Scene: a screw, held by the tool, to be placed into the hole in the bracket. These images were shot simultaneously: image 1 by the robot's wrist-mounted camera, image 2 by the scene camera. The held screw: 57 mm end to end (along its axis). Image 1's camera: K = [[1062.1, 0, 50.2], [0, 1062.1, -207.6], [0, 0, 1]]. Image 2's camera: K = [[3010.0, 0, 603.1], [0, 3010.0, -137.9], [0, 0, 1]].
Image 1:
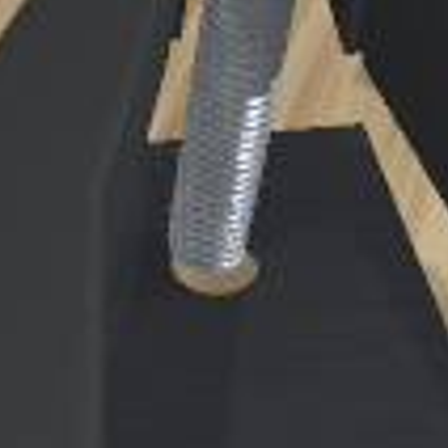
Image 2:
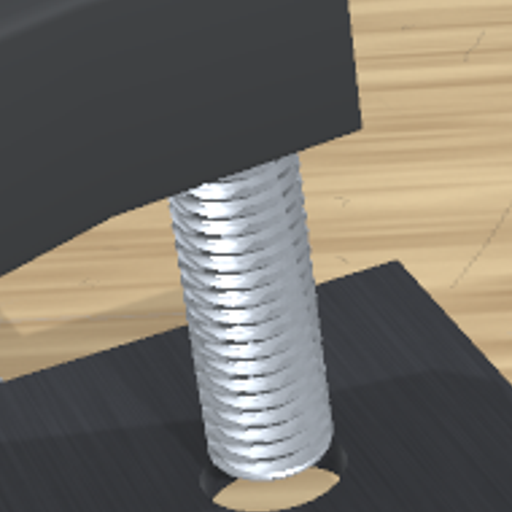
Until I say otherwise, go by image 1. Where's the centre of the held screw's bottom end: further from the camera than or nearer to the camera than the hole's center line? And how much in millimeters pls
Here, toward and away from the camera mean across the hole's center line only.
Further, 0.2 mm

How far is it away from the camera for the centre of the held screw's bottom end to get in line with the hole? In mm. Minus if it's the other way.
-0.2

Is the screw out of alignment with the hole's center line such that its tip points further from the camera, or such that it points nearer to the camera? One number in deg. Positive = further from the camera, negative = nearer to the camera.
1.0

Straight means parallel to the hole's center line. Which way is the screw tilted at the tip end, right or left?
Left

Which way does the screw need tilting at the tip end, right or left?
Right
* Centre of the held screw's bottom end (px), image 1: [205, 242]
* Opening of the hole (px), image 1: [213, 255]
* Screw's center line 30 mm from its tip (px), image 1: [239, 56]
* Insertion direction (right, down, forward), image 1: [0.10, 0.90, 0.42]
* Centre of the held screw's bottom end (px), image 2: [270, 440]
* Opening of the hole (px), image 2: [273, 469]
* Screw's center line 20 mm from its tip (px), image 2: [241, 235]
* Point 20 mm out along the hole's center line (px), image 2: [239, 242]
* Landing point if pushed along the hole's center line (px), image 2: [273, 462]
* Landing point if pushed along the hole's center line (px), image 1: [206, 254]

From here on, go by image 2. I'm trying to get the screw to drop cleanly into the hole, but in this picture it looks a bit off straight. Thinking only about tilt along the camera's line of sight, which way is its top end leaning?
Toward the camera

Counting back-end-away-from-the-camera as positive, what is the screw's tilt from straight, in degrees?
-9.0 degrees
